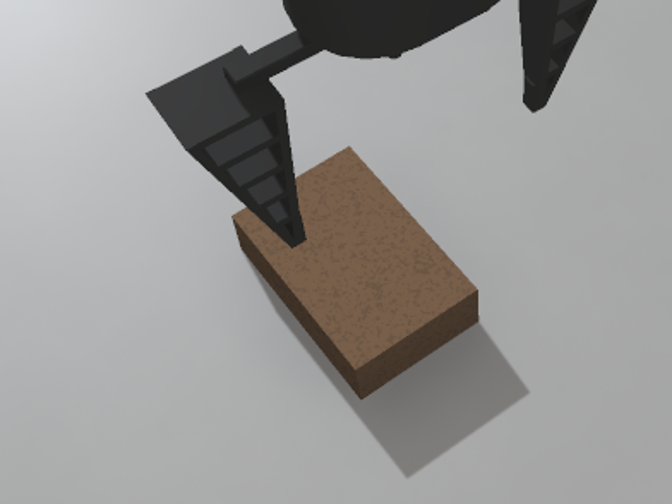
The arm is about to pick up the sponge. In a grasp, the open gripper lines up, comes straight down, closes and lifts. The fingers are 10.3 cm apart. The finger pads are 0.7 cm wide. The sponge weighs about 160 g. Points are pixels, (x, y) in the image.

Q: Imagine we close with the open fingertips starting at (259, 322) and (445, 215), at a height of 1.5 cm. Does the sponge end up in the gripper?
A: Yes
